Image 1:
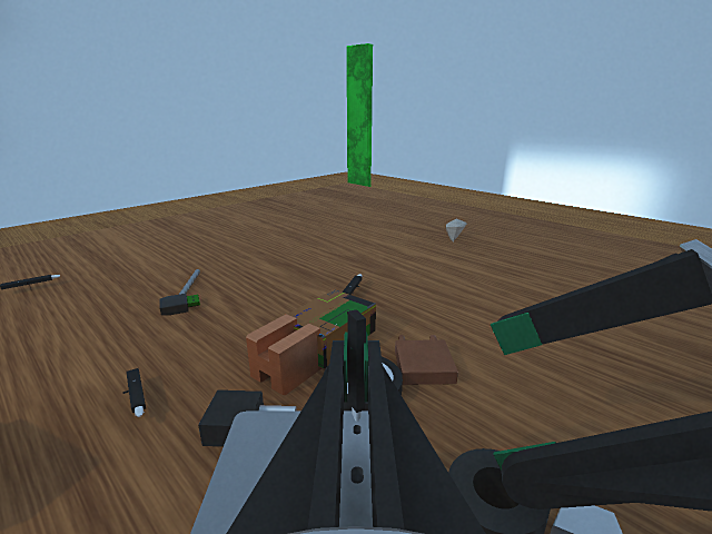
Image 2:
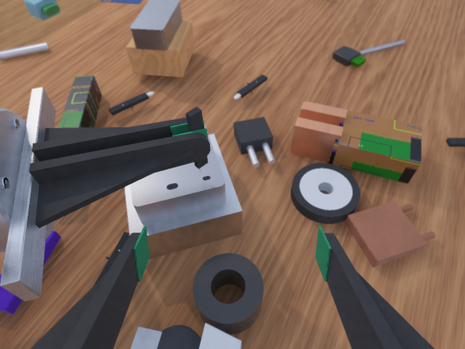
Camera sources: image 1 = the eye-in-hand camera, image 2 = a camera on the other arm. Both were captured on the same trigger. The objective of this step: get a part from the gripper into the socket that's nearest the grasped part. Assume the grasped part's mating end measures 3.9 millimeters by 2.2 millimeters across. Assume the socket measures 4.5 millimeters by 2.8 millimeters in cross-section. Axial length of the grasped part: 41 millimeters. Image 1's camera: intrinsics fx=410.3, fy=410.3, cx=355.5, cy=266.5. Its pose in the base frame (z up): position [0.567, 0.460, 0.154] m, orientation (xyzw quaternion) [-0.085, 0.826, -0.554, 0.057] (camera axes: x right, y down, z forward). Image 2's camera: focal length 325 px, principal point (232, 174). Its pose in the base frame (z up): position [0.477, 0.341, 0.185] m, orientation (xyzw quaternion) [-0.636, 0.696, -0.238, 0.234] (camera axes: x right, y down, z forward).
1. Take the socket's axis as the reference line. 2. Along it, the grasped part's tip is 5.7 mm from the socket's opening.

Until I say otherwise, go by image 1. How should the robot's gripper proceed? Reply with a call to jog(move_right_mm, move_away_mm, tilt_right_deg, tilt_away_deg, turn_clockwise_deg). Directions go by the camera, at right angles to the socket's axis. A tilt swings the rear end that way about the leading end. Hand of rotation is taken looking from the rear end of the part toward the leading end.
jog(0.2, 1.6, 0, 0, 27)

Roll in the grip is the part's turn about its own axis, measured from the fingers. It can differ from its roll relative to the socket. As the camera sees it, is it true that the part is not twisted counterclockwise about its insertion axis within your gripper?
No

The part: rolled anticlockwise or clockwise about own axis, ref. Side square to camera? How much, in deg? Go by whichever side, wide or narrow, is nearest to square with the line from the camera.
Hard to tell from this view: somewhere between 6° anticlockwise and 38° anticlockwise. A closer look or another angle would help.

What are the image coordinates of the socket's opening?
(357, 429)

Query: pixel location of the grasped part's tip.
(356, 420)

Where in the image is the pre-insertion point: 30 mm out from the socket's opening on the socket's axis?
(357, 358)

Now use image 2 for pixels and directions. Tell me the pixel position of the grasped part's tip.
(202, 172)

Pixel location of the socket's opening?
(206, 178)

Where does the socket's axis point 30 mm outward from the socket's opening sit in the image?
(201, 139)

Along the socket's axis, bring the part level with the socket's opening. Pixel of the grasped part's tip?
(203, 178)

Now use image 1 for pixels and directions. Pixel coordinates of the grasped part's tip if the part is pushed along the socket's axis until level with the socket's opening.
(356, 432)
